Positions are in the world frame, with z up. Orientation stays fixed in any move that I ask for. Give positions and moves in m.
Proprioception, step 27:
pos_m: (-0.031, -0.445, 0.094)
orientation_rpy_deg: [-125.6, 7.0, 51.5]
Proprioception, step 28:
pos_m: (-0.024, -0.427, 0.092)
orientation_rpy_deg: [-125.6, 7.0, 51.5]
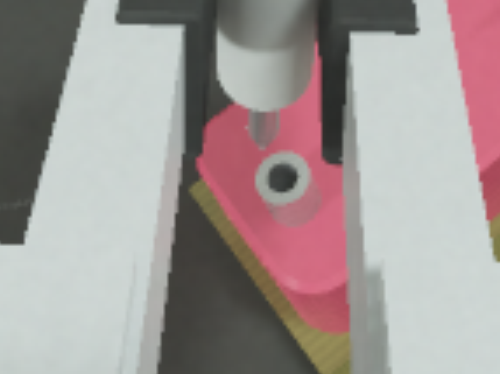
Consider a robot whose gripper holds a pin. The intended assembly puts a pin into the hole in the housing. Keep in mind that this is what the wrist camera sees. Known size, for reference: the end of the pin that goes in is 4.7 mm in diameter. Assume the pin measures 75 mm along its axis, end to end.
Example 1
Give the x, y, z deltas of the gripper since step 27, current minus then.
(0.007, 0.018, -0.002)
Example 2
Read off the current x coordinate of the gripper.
-0.024
